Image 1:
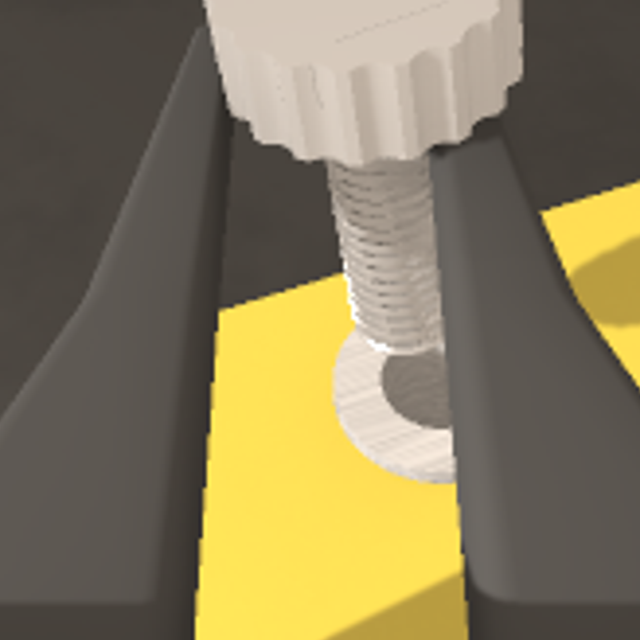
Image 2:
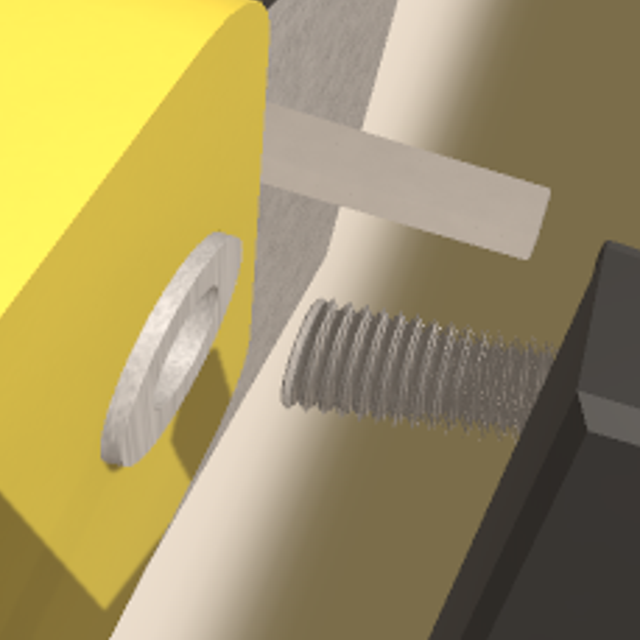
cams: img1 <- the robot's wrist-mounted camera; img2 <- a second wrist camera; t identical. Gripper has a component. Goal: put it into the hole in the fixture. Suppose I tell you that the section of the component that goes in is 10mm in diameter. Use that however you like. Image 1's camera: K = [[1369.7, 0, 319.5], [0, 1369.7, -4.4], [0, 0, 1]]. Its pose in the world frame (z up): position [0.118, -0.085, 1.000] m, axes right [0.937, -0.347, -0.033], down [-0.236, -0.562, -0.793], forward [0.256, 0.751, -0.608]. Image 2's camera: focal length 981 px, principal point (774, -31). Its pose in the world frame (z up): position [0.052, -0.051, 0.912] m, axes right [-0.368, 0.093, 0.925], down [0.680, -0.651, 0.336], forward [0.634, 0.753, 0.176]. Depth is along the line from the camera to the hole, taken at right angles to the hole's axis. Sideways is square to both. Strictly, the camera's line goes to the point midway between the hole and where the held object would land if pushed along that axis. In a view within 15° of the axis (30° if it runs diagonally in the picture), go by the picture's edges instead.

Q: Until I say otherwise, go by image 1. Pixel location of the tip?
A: (405, 315)

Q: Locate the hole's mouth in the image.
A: (438, 379)

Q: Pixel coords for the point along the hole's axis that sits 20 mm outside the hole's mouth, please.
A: (442, 237)

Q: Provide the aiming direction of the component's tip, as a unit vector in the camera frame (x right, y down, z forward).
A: [0.13, 0.80, 0.58]

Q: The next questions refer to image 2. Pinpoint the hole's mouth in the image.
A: (187, 346)

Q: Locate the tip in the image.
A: (300, 350)

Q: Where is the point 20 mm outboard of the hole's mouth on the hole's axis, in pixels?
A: (401, 402)

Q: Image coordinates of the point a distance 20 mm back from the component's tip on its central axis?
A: (515, 388)

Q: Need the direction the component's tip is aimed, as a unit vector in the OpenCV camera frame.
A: [-0.96, -0.25, -0.17]

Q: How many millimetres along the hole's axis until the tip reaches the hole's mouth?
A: 9.8 mm

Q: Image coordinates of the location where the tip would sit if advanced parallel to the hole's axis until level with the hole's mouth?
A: (192, 322)

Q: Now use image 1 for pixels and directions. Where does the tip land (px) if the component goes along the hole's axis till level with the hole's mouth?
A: (405, 381)

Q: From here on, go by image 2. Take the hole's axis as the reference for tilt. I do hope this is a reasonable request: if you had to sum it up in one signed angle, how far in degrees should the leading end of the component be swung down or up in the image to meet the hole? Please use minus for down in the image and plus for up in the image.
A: +5°

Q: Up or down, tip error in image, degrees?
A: Down 5°

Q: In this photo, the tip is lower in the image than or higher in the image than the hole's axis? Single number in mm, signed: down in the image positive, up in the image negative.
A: -2.0

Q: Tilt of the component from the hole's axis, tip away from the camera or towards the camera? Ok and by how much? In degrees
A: Away, 3°

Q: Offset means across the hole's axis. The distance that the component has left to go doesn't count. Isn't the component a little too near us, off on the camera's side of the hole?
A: Yes

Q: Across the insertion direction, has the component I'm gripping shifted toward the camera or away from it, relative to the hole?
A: It has shifted toward the camera.

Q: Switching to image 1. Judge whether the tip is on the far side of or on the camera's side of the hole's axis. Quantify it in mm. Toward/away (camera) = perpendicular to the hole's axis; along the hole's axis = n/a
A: Camera's side, 0.4 mm
